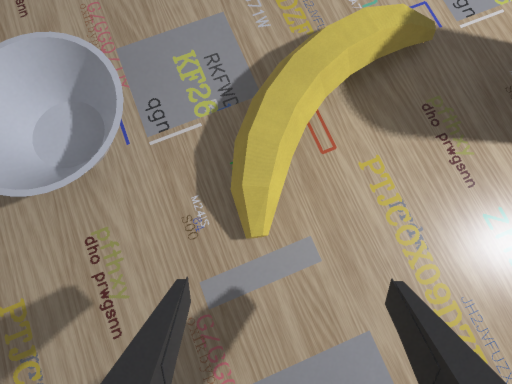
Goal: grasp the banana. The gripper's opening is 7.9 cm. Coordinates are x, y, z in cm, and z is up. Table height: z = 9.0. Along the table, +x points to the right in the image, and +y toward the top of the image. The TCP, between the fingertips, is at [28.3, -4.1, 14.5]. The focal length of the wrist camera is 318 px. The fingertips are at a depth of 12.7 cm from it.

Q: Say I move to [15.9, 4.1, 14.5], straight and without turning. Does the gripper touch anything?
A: No.
